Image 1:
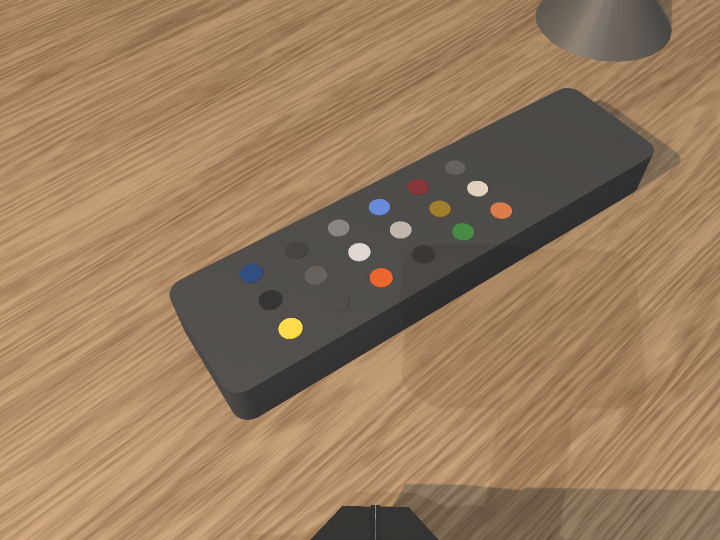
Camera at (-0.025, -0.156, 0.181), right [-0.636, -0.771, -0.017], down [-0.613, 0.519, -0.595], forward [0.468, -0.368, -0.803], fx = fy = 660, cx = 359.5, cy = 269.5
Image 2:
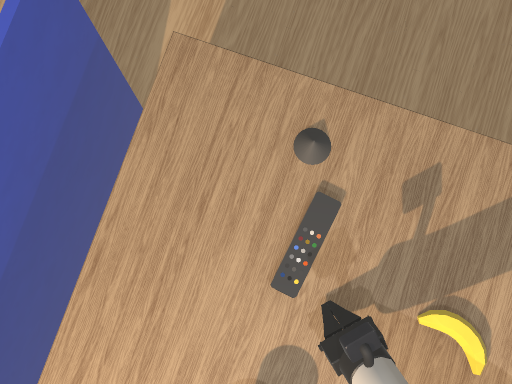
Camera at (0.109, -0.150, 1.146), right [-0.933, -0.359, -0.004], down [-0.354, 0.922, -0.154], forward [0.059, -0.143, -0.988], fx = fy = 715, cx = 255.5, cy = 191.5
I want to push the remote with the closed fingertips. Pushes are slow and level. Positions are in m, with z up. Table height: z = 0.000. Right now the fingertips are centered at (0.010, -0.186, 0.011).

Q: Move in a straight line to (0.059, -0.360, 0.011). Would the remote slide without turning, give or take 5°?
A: No

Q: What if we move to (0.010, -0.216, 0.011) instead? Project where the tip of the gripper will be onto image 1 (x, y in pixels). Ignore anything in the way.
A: (462, 452)

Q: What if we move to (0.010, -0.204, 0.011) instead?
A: (426, 483)

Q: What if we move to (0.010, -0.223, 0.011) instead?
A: (478, 438)

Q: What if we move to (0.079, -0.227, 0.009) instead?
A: (333, 275)
